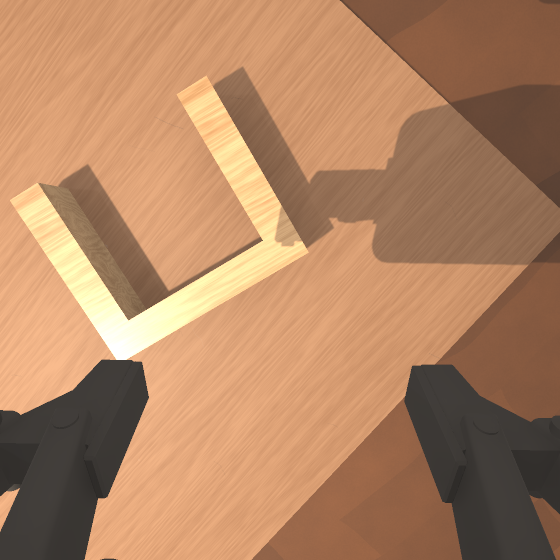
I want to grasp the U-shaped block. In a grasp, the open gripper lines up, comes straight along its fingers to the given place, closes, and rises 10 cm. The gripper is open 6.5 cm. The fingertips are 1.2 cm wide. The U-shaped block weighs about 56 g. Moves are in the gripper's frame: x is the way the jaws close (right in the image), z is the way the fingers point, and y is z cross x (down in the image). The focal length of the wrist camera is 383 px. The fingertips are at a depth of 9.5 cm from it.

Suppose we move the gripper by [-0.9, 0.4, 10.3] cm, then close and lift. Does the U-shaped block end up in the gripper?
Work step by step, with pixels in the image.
Open fingertips: [193, 239] and [325, 241]
Their height above the table: 1.0 cm
Way in: clear.
The fingers overlap it by 1.8 cm from their tips.
Width at the pads: 4.1 cm
Once gripped, the pads press on it about 20° from head-on.
Weight: about 56 g
Center of mass: [180, 245]
The pads can hold that.
Answer: Yes
